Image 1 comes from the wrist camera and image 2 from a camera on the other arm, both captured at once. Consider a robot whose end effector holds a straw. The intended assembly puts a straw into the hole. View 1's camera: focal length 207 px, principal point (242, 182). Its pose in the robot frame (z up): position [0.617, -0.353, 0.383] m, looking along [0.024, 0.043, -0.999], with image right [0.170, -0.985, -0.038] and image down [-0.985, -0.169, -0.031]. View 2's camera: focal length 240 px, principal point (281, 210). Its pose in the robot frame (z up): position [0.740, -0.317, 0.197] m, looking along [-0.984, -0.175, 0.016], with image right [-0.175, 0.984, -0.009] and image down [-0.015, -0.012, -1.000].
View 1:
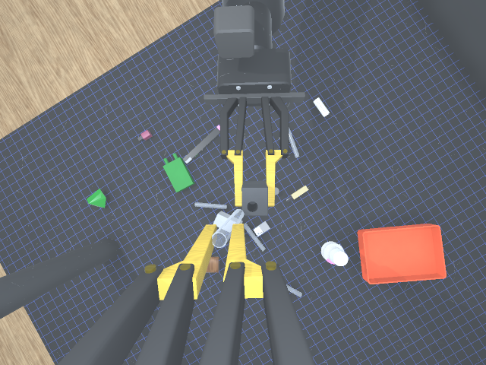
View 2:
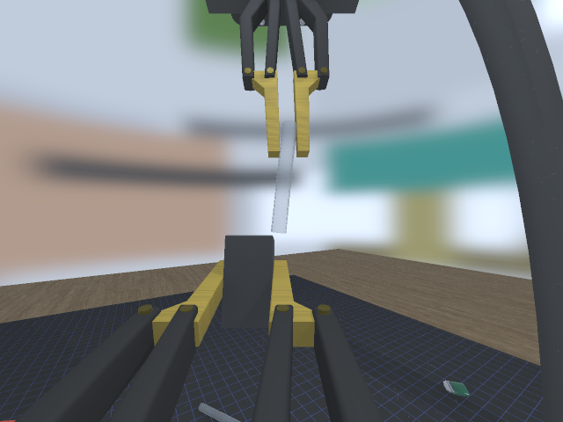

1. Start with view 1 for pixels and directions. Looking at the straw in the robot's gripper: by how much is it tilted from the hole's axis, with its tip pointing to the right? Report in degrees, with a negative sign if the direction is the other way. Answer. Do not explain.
6

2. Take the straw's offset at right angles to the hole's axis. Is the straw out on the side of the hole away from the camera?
Yes

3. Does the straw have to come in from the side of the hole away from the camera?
Yes

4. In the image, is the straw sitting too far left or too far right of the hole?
Left

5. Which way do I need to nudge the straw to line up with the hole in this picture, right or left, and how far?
Right, 12 mm

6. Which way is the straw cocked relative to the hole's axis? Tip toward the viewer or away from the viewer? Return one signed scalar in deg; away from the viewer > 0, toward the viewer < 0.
4

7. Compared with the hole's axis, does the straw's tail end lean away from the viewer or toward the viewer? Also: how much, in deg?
4° toward
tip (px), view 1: (239, 213)
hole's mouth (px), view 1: (252, 206)
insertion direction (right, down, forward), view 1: [0.05, -0.15, 0.99]
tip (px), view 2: (278, 232)
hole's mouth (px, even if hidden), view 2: (257, 238)
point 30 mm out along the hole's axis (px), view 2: (258, 189)
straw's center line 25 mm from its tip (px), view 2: (282, 193)
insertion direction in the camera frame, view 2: [0.00, 0.98, -0.19]
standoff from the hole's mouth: 4 mm
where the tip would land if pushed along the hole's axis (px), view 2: (278, 238)
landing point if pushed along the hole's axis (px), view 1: (239, 212)

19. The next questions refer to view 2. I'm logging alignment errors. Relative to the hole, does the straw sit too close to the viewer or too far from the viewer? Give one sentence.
It sits too far from the viewer.

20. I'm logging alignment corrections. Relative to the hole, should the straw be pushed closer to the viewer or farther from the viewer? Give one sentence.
It should be pushed closer to the viewer.
